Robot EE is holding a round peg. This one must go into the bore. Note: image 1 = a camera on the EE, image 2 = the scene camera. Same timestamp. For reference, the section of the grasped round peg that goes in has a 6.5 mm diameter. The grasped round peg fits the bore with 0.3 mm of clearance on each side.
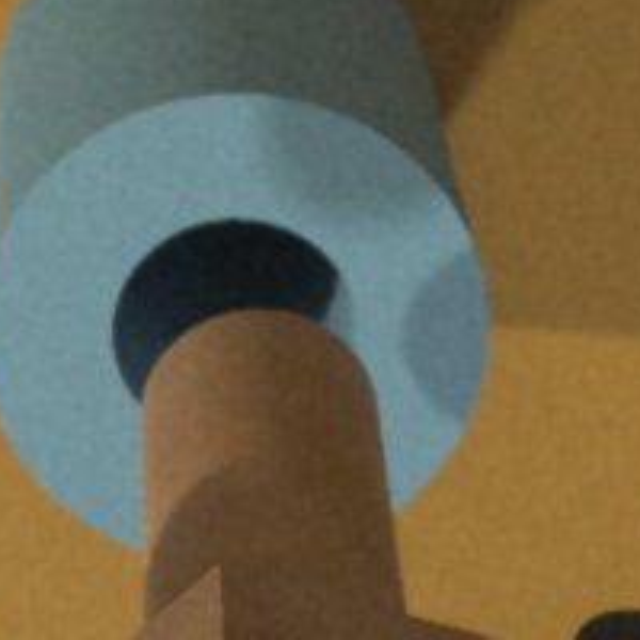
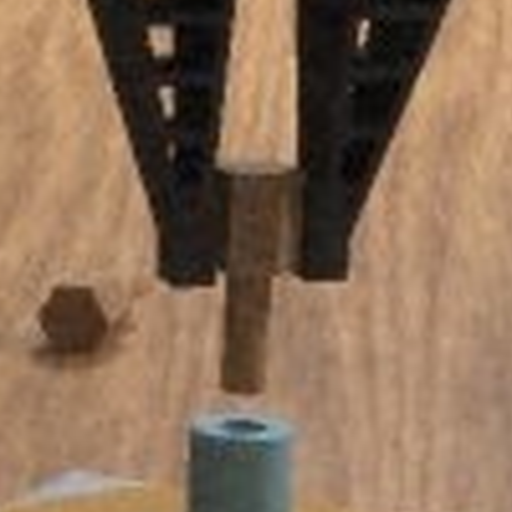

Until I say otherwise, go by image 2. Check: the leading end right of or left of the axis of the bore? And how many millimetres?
Left, 0.2 mm

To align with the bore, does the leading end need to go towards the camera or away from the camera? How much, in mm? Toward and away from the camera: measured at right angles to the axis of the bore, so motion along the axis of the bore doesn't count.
Away, 0.6 mm

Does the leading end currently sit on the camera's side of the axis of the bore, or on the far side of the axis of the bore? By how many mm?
Camera's side, 0.6 mm

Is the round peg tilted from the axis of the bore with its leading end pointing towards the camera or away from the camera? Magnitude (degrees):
Towards, 2 deg

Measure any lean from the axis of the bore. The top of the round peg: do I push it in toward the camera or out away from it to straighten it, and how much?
In toward the camera, 2 degrees
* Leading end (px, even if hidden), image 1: (258, 405)
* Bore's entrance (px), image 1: (234, 333)
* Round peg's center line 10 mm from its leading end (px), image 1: (274, 618)
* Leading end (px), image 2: (242, 391)
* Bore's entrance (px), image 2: (242, 426)
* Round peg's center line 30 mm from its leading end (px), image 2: (253, 183)
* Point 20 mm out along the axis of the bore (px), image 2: (248, 289)
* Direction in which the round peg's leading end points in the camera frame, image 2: [-0.01, 0.98, 0.17]
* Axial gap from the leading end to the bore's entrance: 5.2 mm
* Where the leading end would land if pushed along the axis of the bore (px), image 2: (241, 427)
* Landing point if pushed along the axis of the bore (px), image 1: (248, 316)

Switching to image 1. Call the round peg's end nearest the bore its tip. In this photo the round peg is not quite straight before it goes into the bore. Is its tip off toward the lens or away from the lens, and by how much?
Toward the lens, 2°

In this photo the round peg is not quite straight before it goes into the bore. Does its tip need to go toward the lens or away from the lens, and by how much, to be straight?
Away from the lens, 2°

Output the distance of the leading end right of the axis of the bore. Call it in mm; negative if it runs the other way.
0.4
